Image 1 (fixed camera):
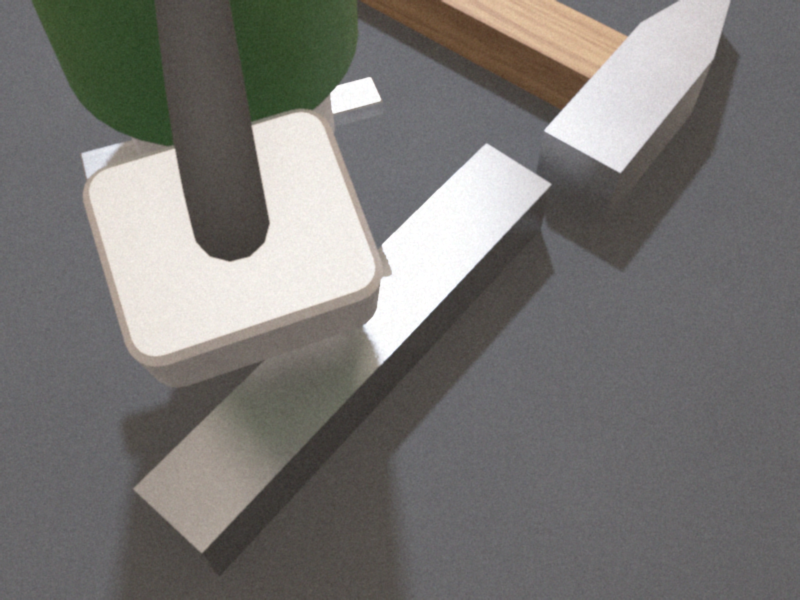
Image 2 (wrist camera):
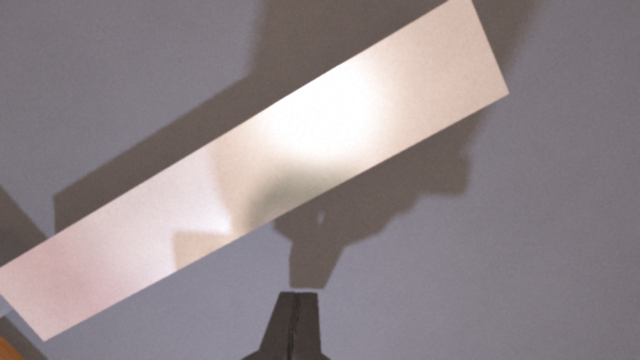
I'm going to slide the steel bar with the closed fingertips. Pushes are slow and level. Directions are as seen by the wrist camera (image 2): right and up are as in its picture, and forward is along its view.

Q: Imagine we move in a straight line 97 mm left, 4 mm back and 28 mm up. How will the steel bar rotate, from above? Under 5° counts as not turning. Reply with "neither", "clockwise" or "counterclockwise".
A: clockwise
